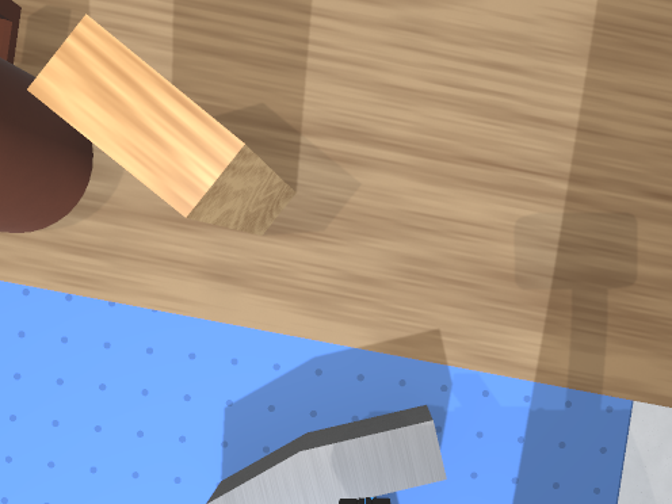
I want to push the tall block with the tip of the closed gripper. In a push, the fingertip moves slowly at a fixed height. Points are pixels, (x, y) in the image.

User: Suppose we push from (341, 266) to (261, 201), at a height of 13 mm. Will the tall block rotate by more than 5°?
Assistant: No.
